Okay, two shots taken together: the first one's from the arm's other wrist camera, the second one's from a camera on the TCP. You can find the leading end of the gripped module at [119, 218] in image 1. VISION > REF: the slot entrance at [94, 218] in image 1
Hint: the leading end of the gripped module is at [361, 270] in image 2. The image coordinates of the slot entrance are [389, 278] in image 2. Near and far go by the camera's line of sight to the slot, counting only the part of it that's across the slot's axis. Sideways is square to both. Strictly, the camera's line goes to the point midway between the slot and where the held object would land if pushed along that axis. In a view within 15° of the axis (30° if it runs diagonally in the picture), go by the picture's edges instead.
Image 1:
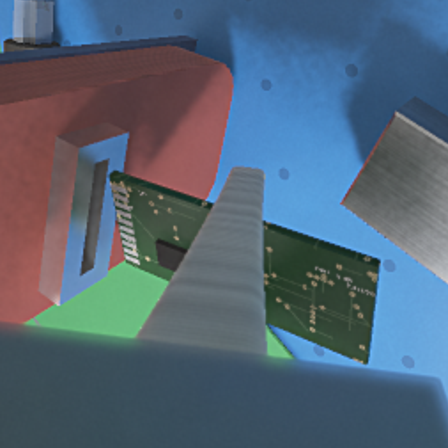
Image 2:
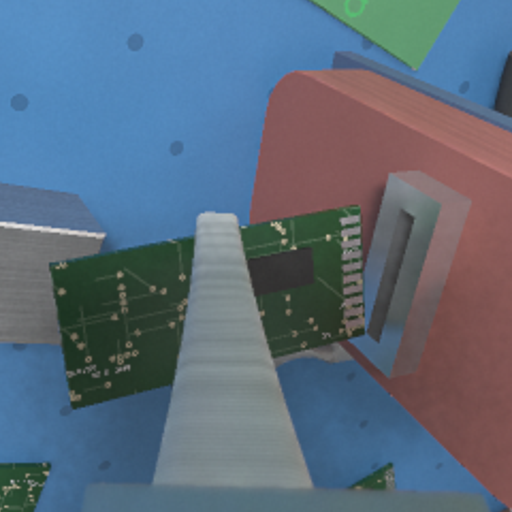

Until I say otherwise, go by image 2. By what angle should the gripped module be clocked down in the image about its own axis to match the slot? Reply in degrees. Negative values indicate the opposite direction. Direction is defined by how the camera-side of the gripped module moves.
17
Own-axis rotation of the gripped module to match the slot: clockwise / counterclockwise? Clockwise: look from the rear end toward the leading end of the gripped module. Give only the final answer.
clockwise
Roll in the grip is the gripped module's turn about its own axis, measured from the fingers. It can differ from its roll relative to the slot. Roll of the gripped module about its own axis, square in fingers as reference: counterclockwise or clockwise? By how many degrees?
counterclockwise, 17°
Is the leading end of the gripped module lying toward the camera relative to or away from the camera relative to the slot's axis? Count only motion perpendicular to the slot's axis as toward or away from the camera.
away
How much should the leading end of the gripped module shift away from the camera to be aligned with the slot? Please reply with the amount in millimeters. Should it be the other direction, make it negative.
-2.7
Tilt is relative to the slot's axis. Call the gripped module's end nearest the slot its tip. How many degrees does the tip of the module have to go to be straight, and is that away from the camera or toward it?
7°, away from the camera
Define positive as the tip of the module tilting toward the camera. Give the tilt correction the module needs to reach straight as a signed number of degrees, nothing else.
-7
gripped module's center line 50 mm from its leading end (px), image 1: [365, 312]
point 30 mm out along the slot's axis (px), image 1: [219, 292]
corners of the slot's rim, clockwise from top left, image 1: [95, 163], [109, 158], [93, 268], [79, 276]
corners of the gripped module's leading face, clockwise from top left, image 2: [355, 204], [361, 205], [366, 334], [360, 331]
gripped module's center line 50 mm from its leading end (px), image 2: [69, 336]
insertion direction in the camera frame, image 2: [0.91, -0.11, 0.40]
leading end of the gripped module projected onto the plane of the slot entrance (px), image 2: [376, 268]
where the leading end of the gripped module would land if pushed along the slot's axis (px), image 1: [108, 211]
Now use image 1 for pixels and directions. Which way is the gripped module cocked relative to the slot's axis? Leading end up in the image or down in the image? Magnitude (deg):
down, 7°
